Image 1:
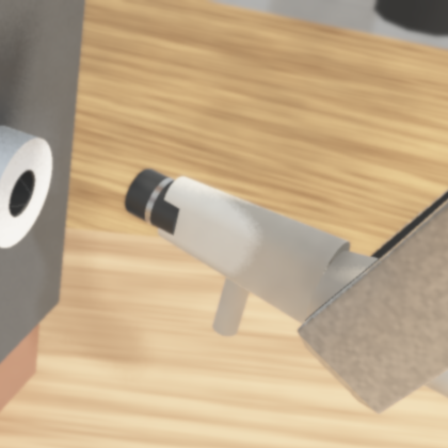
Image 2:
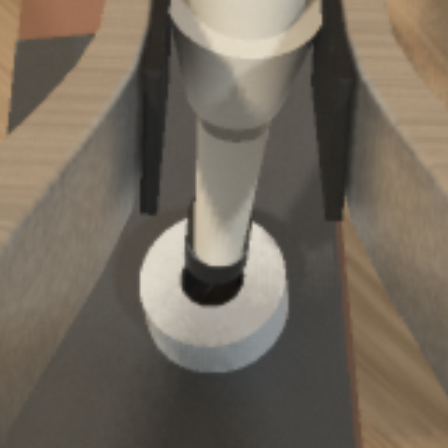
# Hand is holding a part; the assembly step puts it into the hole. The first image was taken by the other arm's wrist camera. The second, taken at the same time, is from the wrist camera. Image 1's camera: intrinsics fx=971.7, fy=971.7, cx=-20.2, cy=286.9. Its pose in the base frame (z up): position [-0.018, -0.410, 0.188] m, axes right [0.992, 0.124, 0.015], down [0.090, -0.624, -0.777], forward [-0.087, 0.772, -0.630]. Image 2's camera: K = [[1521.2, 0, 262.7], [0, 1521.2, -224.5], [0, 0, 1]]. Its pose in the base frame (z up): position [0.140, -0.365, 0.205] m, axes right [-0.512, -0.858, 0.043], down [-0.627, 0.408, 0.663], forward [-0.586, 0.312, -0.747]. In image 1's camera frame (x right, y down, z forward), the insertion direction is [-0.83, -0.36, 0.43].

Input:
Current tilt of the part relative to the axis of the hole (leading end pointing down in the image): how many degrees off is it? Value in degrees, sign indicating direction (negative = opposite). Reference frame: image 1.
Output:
-7

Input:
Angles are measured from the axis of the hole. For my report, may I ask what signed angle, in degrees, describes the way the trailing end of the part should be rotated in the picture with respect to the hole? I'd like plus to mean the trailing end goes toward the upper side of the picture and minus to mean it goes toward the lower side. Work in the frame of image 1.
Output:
+7°

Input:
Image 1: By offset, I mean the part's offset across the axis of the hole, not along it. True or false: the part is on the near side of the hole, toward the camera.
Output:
True

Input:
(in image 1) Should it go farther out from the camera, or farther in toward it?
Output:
Farther out from the camera, 8 mm.

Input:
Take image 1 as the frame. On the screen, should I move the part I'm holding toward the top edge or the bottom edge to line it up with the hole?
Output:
bottom

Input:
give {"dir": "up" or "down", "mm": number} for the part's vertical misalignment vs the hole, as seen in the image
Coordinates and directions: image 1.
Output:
{"dir": "up", "mm": 7}

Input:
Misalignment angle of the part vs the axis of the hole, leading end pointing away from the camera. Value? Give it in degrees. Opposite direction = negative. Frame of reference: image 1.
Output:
6

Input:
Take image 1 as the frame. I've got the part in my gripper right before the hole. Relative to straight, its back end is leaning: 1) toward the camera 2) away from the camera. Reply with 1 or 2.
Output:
1
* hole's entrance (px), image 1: (22,193)
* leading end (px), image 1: (138,190)
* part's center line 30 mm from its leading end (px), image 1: (305,273)
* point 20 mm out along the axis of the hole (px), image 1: (120,230)
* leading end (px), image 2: (215,257)
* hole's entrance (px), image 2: (212,277)
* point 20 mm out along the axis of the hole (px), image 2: (198,198)
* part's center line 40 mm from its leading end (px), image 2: (239,52)
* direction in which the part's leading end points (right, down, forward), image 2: [-0.09, 0.76, 0.64]
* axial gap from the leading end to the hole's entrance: 2.3 cm
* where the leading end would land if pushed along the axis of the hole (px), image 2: (230,347)
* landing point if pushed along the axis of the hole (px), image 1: (17,147)

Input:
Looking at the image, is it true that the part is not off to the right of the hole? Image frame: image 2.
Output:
No
